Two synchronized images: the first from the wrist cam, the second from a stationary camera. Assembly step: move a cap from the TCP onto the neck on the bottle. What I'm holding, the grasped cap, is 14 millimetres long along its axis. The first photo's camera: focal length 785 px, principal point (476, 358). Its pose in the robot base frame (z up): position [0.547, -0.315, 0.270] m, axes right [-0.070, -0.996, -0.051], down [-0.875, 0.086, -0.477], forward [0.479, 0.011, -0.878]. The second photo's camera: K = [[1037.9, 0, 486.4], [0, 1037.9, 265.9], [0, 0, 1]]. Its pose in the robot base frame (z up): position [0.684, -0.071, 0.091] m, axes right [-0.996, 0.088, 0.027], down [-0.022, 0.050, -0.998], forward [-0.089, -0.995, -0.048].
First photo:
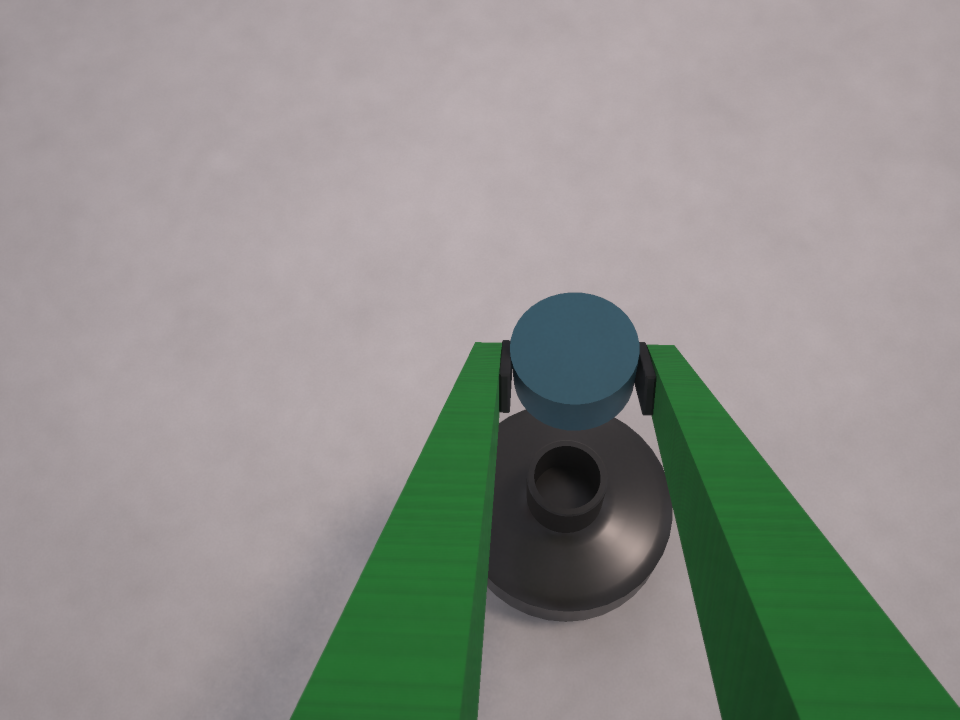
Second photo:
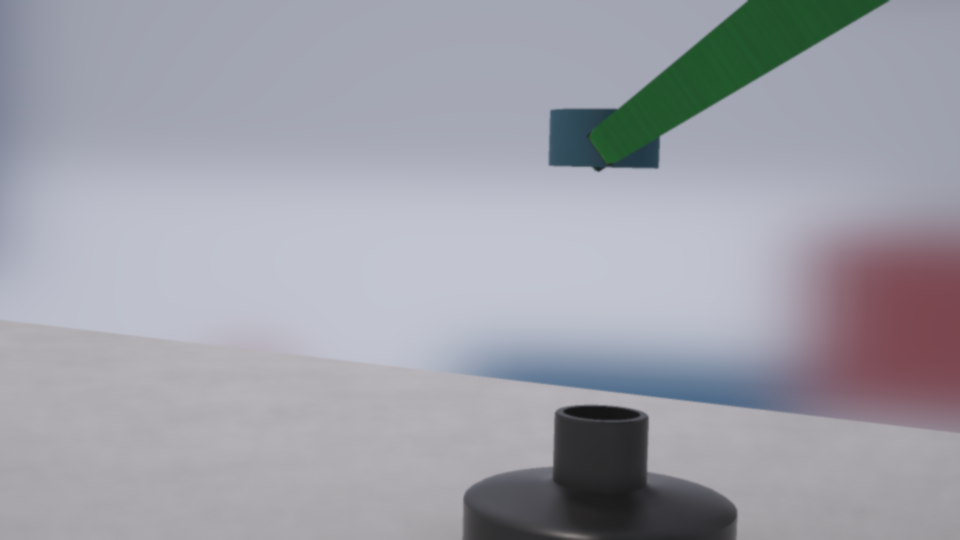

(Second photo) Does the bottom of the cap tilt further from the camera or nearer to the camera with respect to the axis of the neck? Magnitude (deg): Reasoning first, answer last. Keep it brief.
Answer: If it were straight, the cap would be seen about 93° from end-on
It's seen about 90° from end-on
Its tail end leans 93 - 90 = 3° nearer to the camera, so its bottom points further from the camera
Final answer: further, 3°

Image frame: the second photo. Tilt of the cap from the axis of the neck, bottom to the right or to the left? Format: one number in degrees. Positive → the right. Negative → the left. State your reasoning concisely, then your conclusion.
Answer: Bottom at (603, 167)
10 mm back along its center line: (604, 128)
If it were straight, that would be at (604, 128)
The difference has a component of 0.1 px to the right
At about 3.92 px/mm, that's 0.1 / 3.92 = 0.0 mm
Its tail end leans asin(0.0 / 10) = 0° that way
Final answer: 0

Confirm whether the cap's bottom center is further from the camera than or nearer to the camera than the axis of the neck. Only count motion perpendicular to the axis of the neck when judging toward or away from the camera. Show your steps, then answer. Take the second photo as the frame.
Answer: The second photo: bottom at (603, 167), neck at (601, 412)
The first photo: bottom at (573, 375), neck at (567, 476)
Let g be the gap along the axis, d the offset away from the second photo's camera, and s the offset to the right in the second photo
s ≈ -1.6 mm
In the second photo it looks 62.6 mm out along the axis: 0.98 g + 0.18 d = 62.6
In the first photo it looks -2.0 mm across the axis (right is positive): 1.0 d + 0.06 s = -2.0
Solving: g = 64.2 mm, d = -1.9 mm
Final answer: nearer
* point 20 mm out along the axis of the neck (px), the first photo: (570, 452)
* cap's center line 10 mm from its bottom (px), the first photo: (573, 355)
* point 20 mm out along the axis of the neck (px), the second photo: (604, 336)
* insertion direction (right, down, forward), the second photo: [-0.03, 1.00, 0.05]
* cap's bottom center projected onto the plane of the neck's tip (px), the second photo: (595, 413)
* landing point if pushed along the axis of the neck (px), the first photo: (561, 471)

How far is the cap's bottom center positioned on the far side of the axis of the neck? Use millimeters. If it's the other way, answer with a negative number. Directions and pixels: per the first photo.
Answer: 1.5

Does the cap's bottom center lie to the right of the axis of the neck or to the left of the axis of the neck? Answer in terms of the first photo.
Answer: left
